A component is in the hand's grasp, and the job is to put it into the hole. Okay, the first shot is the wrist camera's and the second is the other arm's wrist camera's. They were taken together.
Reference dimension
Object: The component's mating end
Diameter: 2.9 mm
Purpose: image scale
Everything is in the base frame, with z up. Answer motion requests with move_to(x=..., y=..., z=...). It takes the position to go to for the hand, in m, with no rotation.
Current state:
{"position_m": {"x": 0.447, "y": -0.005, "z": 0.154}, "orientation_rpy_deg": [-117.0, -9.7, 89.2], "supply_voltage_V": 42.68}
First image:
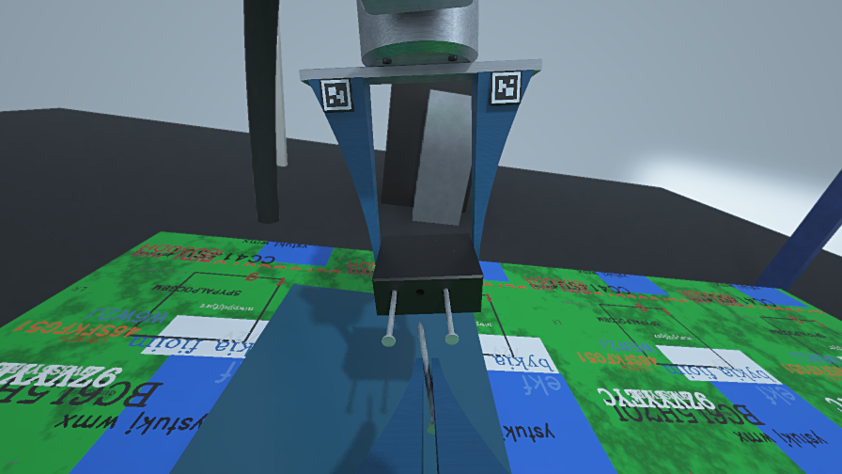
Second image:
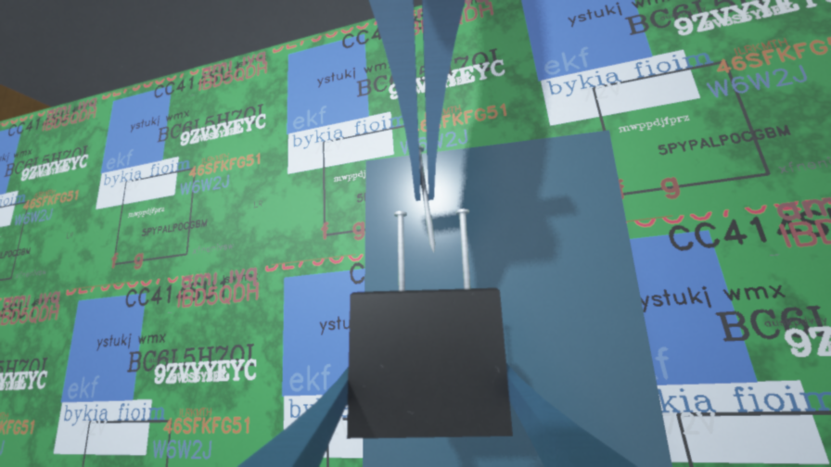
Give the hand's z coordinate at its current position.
0.154
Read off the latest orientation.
[-117.0, -9.7, 89.2]
